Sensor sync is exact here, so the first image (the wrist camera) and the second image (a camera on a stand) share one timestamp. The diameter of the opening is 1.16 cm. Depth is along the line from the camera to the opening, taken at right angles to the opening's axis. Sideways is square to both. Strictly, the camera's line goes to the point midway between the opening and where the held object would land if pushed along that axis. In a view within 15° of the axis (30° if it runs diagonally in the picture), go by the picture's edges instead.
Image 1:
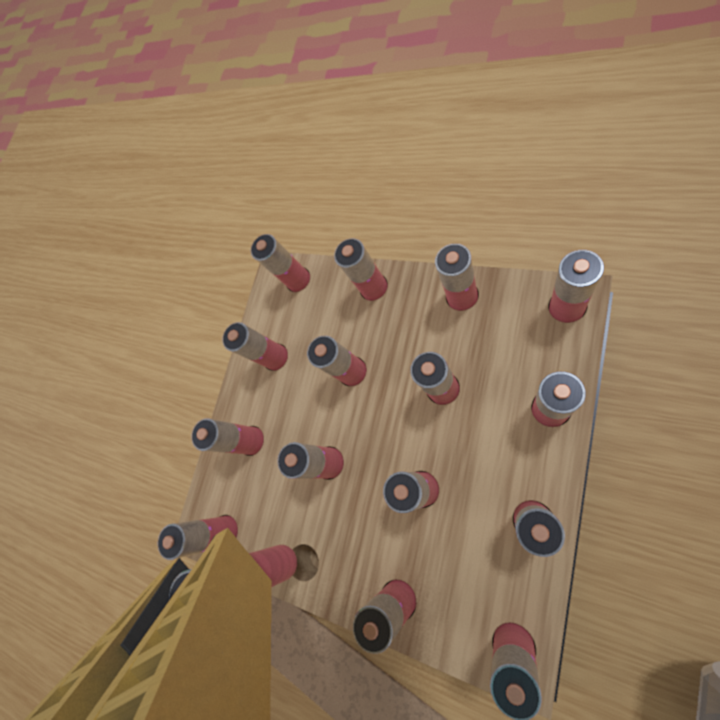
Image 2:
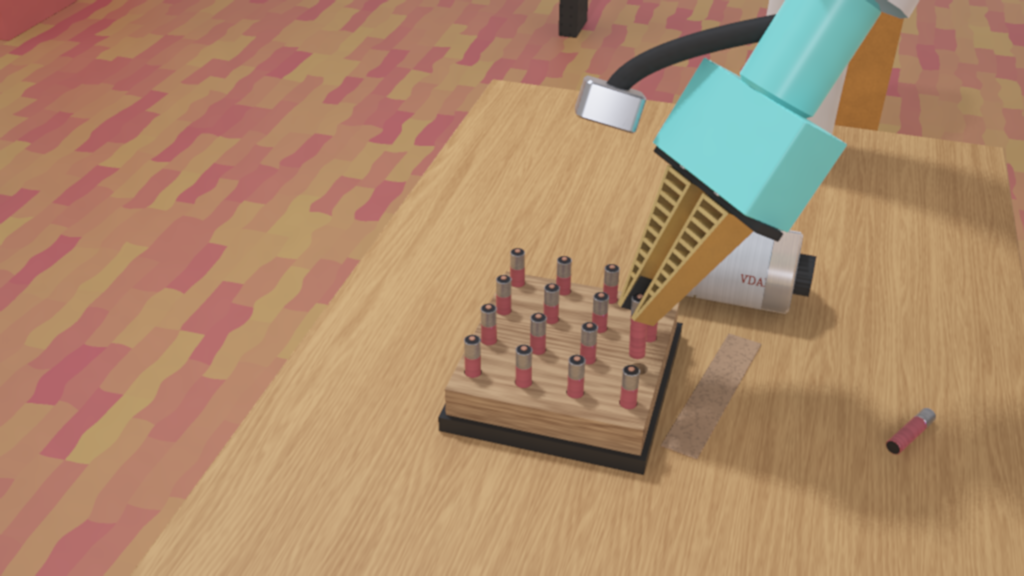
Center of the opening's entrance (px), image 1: (303, 562)
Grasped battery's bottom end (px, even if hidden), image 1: (281, 562)
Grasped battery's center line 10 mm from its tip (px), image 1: (266, 568)
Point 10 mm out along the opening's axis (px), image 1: (289, 568)
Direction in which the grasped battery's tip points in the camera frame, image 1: [0.28, 0.28, 0.92]
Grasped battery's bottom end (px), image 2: (636, 354)
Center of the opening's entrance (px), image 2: (638, 368)
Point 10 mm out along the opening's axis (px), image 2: (639, 356)
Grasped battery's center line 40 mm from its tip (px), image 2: (639, 303)
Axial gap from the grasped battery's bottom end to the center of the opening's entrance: 12.7 mm
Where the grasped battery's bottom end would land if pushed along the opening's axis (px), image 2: (635, 369)
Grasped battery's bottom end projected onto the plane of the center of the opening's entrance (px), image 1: (300, 555)
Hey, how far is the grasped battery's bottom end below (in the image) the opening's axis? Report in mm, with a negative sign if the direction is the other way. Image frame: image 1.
-2.4
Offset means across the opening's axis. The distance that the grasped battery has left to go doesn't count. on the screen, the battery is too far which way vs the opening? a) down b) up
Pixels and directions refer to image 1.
b
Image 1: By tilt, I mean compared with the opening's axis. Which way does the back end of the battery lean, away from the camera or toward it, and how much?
Toward the camera, 3.0 degrees.
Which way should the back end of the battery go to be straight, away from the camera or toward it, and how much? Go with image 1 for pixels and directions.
Away from the camera, 3.0 degrees.
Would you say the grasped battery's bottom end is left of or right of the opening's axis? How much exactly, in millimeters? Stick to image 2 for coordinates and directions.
Left, 2.0 mm
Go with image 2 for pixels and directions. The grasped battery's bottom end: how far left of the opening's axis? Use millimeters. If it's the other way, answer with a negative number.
2.0
